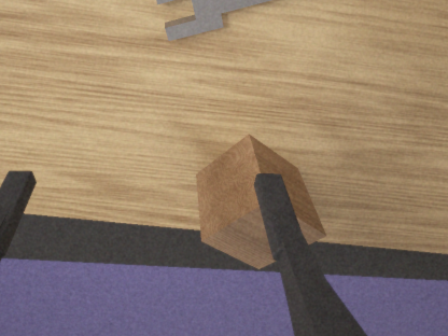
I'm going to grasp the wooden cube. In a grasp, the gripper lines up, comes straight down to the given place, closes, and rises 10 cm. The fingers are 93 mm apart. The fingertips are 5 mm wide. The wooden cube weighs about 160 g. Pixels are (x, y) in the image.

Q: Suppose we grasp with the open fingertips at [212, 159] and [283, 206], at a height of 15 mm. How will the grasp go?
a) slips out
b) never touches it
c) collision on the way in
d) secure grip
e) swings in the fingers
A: d
